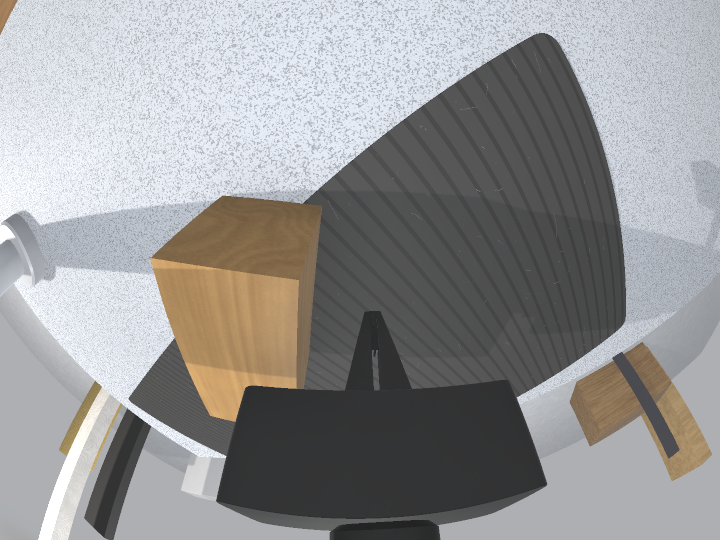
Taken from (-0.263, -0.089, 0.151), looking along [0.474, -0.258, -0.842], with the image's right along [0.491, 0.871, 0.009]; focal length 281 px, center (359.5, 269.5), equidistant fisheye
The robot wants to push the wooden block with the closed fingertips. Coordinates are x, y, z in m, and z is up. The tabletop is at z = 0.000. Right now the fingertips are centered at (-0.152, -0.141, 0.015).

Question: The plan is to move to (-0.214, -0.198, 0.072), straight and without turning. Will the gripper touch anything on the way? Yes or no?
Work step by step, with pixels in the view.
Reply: Path of the gripper's tip: (372, 314) to (210, 351)
Height above the table: 0.015 m to 0.072 m
After 0.034 m, a finger hits the wooden block at (295, 371).
Answer: Yes

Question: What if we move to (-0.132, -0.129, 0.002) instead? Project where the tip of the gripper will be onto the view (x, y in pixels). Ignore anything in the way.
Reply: (400, 315)

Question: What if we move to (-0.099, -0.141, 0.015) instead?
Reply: (404, 359)
